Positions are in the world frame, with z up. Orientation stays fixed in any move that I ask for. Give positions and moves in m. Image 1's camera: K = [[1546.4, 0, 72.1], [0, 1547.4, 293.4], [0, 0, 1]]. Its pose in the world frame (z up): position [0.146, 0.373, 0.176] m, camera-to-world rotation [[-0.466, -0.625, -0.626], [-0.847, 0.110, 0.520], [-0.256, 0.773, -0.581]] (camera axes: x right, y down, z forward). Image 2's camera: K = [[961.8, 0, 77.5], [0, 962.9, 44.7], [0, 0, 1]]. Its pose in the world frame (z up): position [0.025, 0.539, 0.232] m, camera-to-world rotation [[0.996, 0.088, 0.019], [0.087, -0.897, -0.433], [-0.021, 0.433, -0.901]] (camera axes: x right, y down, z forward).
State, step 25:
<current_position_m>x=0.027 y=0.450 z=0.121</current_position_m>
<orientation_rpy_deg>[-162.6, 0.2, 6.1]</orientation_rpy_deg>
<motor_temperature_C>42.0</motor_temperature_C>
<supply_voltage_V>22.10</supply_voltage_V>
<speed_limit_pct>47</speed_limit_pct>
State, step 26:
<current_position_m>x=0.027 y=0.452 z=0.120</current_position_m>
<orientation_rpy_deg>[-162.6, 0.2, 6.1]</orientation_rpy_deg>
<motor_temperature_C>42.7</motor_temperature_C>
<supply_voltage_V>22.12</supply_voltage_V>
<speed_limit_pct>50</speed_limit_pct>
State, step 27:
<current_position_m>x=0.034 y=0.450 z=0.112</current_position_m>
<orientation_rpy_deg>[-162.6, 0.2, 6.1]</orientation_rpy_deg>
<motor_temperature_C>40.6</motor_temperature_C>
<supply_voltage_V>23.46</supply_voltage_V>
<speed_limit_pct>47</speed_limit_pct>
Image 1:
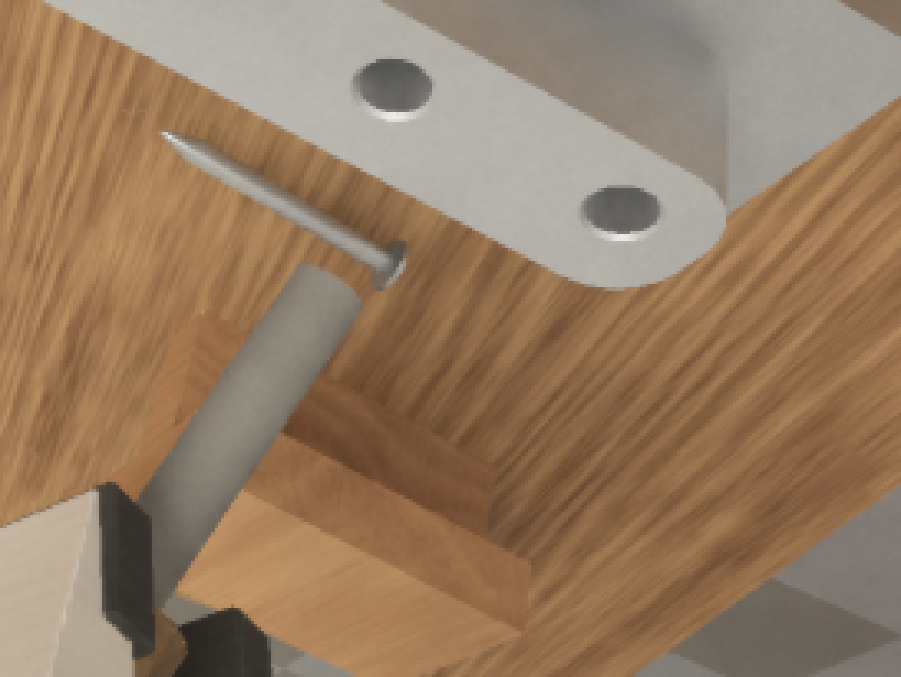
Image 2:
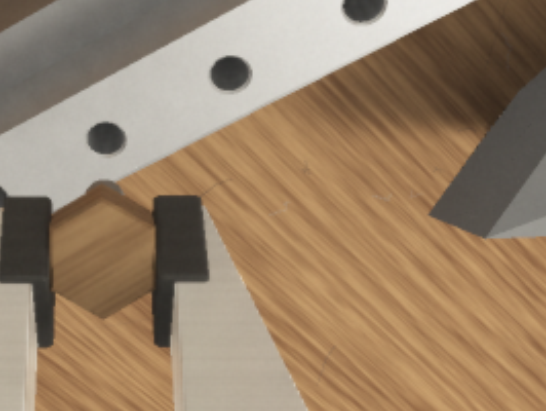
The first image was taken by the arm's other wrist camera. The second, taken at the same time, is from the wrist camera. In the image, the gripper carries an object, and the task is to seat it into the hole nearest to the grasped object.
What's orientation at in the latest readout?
[-162.6, 0.2, 6.1]
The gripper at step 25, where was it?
x=0.027 y=0.450 z=0.121
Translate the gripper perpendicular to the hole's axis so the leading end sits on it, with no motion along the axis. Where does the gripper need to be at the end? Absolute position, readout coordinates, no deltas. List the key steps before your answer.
Now at x=0.034 y=0.450 z=0.112
Move by x=0.001 y=-0.003 z=0.000
x: 0.034 + 0.001 = 0.035
y: 0.450 - 0.003 = 0.447
z: 0.112 + 0.000 = 0.112
Answer: x=0.035 y=0.447 z=0.112
